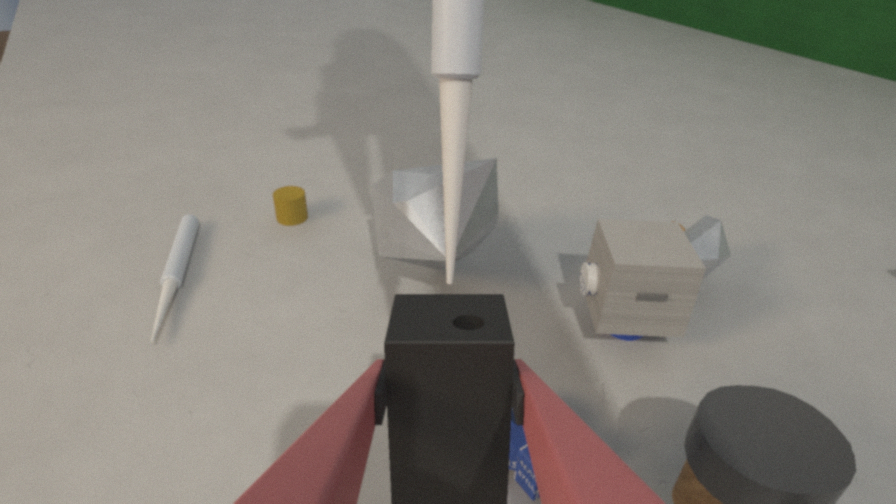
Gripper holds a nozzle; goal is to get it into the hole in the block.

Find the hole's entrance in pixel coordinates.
(468, 322)
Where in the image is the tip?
(449, 282)
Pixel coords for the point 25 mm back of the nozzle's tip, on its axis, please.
(452, 187)
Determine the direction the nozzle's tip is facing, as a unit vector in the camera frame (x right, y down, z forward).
[-0.03, 0.96, 0.29]
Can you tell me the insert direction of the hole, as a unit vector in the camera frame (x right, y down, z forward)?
[0.00, 0.94, 0.34]
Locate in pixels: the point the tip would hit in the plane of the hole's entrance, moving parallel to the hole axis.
(449, 318)
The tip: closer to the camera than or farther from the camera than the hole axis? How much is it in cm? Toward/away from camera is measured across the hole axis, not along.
0.22 cm farther
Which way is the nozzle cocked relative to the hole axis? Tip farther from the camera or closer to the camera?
Closer
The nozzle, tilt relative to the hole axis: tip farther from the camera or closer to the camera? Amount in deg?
3° closer
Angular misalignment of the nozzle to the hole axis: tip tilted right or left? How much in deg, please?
2° left
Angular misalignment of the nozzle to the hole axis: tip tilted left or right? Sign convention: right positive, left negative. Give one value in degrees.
-2
